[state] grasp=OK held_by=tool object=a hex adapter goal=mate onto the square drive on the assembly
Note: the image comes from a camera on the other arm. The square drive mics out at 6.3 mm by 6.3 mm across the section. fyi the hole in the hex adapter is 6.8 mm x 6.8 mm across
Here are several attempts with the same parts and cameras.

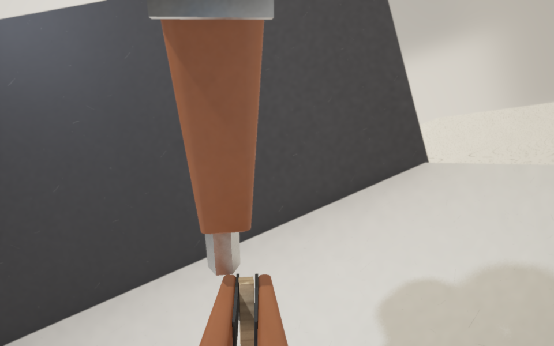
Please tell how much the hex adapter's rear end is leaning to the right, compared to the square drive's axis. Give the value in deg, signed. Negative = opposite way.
-1

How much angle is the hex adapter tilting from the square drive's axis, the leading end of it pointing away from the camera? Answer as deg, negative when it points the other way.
17

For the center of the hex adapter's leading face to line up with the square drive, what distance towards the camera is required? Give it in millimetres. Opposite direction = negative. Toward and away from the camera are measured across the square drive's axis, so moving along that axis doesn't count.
-0.6
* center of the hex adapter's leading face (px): [224, 265]
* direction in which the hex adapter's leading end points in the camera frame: [-0.02, 0.89, 0.46]

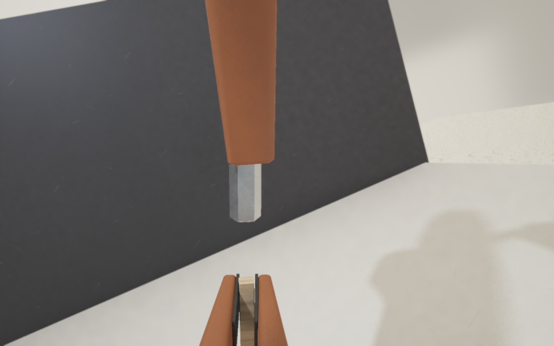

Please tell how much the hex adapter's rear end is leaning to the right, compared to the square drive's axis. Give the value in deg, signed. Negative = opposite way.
1

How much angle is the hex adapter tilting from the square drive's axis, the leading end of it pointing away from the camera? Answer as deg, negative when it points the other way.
4

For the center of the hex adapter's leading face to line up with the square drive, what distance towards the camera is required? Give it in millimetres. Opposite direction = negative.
7.1
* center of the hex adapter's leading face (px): [245, 217]
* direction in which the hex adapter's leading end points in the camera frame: [-0.02, 0.97, 0.24]

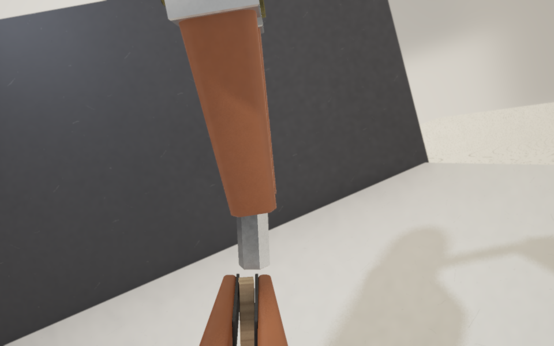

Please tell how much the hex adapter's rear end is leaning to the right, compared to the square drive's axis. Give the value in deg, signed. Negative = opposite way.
-2

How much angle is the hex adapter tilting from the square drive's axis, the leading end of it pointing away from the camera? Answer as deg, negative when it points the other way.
-8

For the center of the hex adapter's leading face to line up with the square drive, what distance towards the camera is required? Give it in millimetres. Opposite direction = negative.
0.1
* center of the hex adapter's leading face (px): [254, 265]
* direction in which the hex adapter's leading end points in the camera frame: [0.04, 1.00, 0.05]

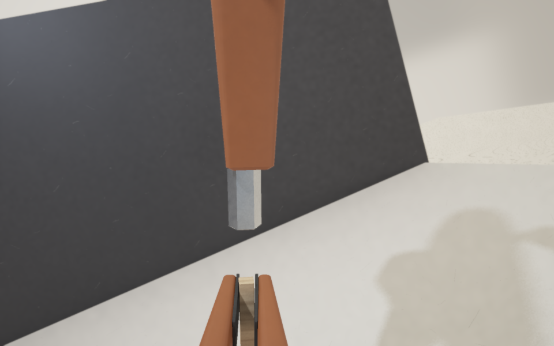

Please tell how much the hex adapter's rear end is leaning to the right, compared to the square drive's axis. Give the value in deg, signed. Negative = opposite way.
0

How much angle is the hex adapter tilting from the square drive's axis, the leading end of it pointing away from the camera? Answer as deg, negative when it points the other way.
0

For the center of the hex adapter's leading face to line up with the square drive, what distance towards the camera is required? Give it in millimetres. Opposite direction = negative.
0.0
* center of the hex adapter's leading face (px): [245, 225]
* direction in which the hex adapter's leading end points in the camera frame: [0.00, 0.98, 0.18]
